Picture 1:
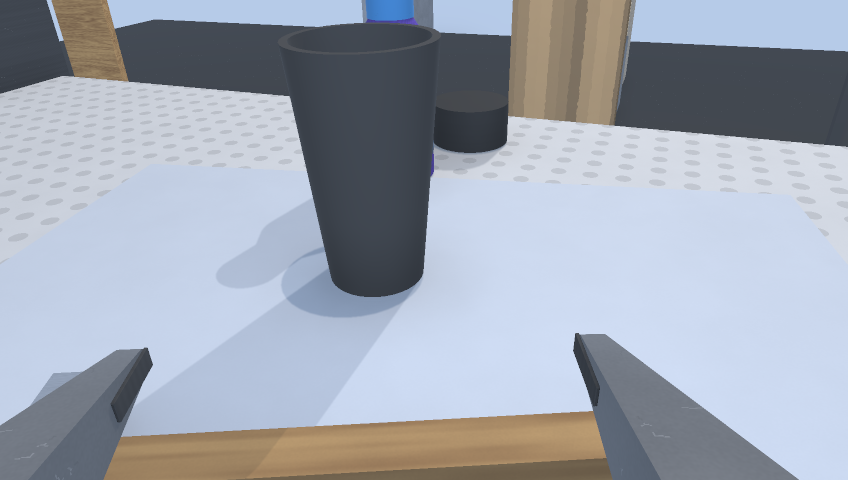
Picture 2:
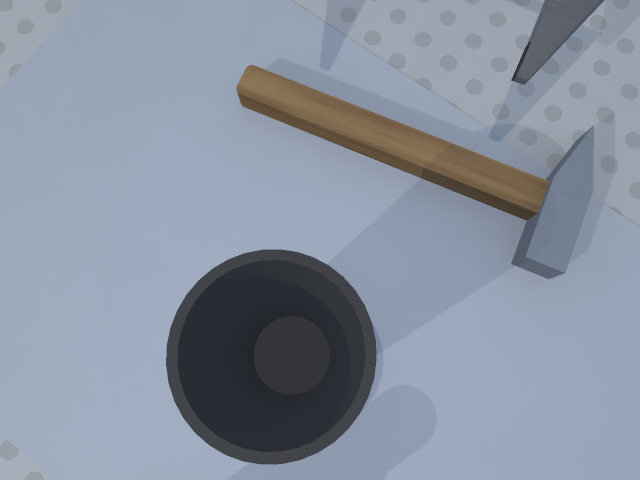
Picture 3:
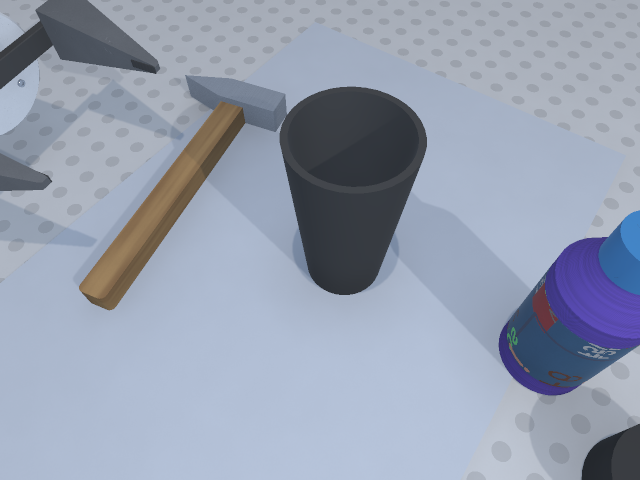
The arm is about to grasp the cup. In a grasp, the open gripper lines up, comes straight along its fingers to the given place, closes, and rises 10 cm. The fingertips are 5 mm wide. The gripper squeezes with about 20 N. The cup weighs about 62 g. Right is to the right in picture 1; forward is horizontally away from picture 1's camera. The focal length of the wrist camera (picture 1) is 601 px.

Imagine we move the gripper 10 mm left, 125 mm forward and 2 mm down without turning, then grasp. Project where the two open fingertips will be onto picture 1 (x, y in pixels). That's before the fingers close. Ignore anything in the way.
(250, 157) and (482, 150)

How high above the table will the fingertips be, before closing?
68 mm

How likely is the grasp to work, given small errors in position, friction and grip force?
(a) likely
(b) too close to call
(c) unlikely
c

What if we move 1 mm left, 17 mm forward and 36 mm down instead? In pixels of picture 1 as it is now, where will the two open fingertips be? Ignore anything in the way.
(204, 417) and (545, 406)

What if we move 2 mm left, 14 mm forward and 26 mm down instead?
(189, 396) and (545, 385)
